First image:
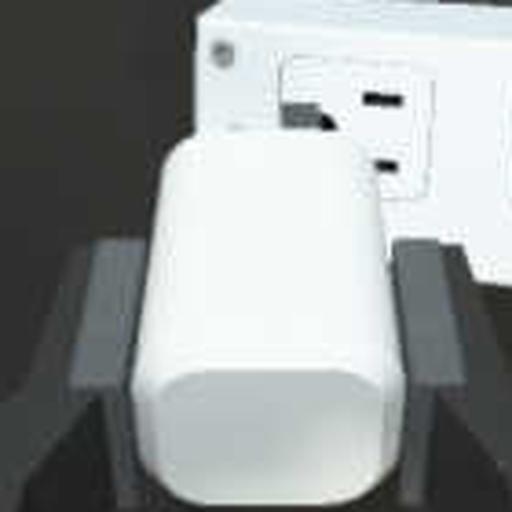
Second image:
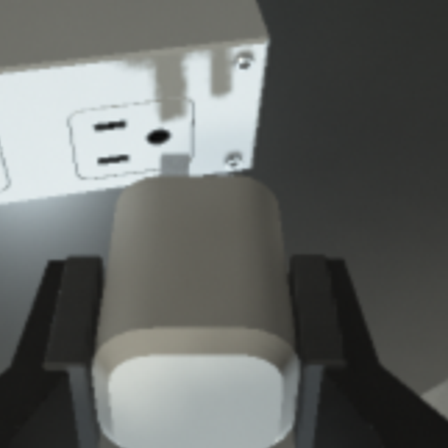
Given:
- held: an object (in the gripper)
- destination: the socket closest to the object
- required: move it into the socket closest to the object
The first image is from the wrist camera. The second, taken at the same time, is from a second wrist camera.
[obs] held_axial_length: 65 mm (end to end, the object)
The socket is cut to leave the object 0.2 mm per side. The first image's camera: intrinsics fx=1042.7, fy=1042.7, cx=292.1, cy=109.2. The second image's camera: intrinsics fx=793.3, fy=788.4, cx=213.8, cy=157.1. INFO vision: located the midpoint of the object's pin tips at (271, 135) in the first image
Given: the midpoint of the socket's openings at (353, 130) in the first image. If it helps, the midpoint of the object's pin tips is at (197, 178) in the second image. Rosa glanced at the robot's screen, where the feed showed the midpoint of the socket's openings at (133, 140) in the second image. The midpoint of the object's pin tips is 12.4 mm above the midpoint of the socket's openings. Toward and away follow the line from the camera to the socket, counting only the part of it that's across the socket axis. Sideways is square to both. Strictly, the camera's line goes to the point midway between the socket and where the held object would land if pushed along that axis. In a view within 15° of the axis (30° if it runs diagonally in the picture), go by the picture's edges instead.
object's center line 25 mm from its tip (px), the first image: (270, 229)
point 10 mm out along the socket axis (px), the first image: (345, 147)
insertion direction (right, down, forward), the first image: [0.18, -0.27, 0.95]
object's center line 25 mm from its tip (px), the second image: (197, 249)
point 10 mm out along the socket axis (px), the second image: (140, 173)
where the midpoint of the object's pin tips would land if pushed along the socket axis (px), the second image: (187, 137)
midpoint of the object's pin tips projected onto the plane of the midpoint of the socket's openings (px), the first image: (284, 115)

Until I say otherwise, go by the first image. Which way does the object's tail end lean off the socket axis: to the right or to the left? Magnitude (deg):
right, 18 degrees

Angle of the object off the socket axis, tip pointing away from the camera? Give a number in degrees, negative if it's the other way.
-12

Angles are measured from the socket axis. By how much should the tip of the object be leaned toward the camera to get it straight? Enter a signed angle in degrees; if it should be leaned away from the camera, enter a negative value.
-12°

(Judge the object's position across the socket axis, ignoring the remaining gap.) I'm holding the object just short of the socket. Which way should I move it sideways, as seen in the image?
Right.

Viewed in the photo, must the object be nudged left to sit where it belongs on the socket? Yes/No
No

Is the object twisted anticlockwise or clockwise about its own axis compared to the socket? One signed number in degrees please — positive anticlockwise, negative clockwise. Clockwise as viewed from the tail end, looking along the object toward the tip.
0
